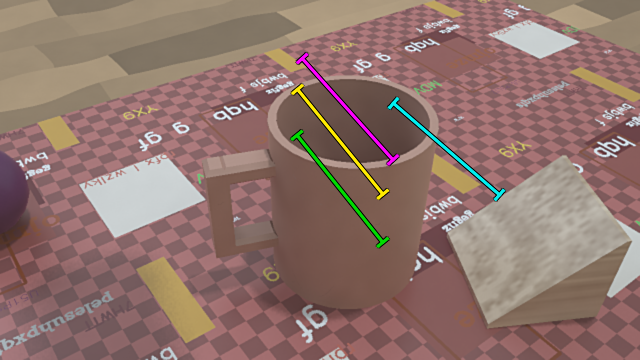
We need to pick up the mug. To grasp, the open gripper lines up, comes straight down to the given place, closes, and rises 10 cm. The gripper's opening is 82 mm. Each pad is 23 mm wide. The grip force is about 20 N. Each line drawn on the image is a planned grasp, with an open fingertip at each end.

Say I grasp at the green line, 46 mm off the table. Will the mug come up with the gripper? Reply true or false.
true
